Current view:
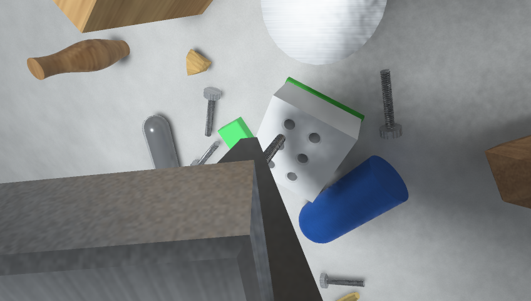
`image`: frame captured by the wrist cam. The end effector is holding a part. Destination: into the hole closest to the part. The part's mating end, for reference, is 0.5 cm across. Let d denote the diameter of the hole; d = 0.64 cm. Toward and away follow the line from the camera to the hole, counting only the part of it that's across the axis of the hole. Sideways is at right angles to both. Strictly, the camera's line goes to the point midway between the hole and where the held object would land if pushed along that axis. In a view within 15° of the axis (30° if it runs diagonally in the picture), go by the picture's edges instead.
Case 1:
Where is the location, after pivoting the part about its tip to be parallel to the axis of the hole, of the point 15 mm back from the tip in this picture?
[271, 152]

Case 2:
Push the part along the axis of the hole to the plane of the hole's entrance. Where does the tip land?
[289, 126]

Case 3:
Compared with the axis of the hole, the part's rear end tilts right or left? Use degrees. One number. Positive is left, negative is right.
+2

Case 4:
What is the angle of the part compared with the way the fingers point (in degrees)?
23

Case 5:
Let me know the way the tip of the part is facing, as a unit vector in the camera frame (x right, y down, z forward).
[0.38, -0.46, 0.80]

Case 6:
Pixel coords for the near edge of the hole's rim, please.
[291, 121]

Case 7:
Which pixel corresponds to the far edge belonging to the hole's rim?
[285, 129]

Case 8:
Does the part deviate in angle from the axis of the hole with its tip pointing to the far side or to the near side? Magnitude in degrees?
1° to the far side

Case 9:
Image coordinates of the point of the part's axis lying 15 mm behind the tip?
[270, 151]

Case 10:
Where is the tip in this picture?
[281, 137]

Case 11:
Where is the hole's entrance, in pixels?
[288, 125]

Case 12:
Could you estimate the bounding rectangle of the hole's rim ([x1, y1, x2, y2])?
[283, 120, 294, 130]

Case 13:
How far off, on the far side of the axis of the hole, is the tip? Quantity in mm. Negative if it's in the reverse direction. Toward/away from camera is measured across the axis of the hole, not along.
+0.4
